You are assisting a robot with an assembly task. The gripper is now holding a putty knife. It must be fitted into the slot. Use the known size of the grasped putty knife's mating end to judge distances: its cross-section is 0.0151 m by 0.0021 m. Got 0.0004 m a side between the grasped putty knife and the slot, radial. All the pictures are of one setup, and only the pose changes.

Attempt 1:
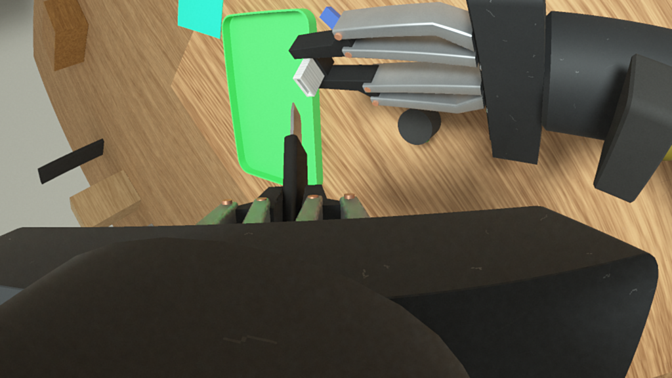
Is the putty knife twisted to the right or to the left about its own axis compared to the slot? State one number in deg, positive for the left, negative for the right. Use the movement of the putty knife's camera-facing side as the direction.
-10.3
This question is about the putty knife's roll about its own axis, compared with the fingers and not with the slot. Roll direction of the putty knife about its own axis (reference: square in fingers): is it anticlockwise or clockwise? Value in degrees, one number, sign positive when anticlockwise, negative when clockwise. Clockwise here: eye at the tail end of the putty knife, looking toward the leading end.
15.4
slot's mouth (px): (303, 87)

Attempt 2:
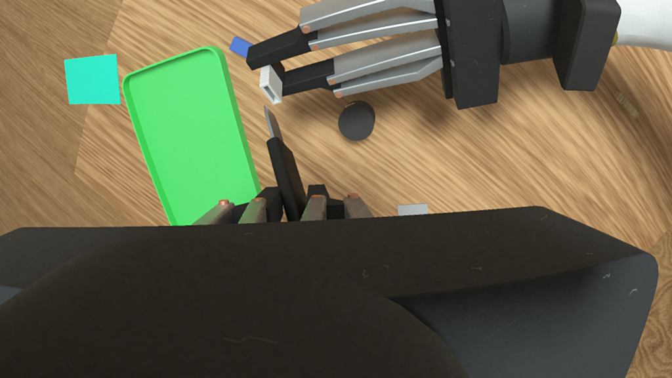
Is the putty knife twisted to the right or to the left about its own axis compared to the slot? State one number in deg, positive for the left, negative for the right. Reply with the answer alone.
1.7
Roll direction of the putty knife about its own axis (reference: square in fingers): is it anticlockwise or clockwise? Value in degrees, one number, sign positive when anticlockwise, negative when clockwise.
21.6
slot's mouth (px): (270, 94)

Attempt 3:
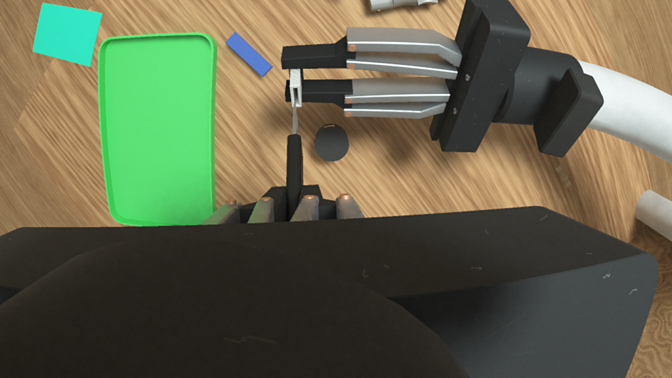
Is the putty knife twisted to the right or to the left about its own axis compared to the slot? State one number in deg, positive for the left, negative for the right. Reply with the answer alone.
0.0
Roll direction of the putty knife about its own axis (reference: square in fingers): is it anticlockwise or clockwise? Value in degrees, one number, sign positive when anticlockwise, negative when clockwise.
0.0
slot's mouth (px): (295, 97)

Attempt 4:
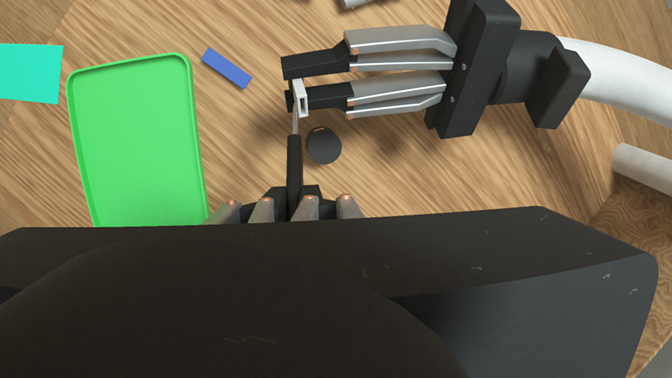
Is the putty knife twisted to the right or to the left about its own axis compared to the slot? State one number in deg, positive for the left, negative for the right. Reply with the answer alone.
0.0
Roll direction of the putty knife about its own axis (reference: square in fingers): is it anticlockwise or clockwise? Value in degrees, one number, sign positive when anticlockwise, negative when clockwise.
0.0
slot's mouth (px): (302, 107)

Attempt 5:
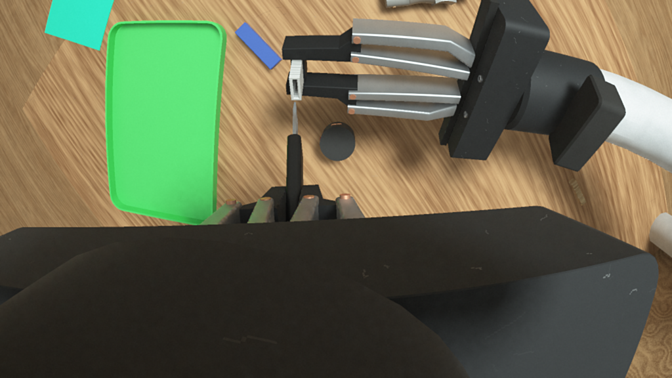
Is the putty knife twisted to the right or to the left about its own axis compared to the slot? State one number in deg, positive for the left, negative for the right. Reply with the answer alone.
0.0
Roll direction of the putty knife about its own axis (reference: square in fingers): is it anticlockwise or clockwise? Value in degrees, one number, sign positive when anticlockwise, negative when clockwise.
0.0
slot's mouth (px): (295, 89)

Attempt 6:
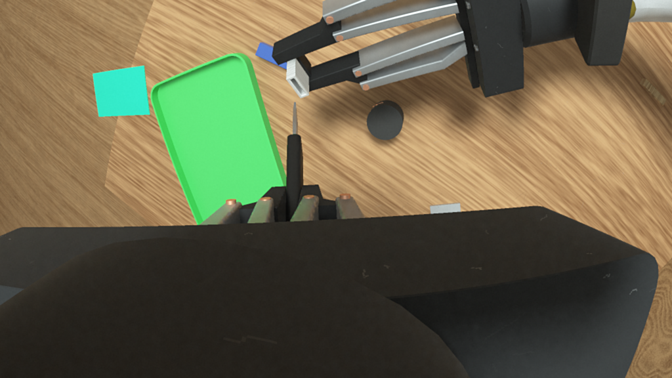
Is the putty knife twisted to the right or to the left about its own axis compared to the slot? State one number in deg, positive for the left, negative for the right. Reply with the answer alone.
-24.8
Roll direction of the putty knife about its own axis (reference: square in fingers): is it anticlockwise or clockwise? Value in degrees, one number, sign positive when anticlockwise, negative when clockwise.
0.0
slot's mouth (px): (297, 87)

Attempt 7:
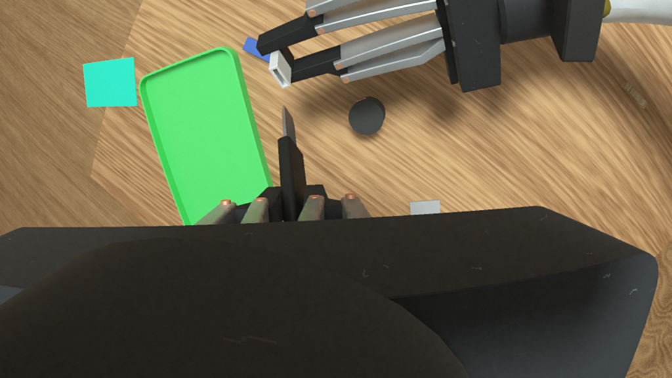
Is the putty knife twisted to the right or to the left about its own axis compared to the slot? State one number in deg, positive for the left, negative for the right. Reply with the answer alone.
-1.8
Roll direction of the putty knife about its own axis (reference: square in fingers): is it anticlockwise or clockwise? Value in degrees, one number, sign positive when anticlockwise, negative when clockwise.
20.4
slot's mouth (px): (279, 77)

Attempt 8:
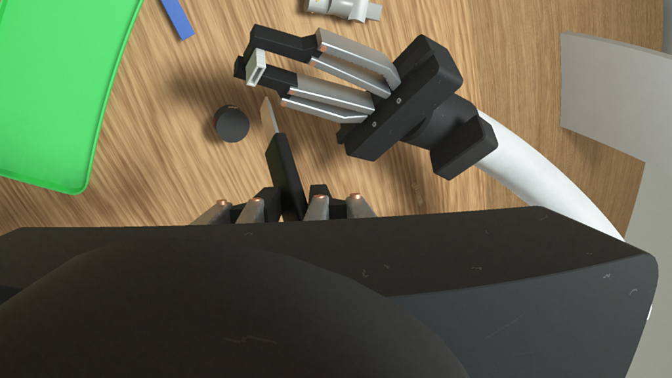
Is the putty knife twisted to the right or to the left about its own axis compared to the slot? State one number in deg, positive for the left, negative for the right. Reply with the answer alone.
7.5
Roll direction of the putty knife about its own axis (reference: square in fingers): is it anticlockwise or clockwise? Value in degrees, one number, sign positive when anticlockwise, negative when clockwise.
-24.7
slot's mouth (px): (255, 76)
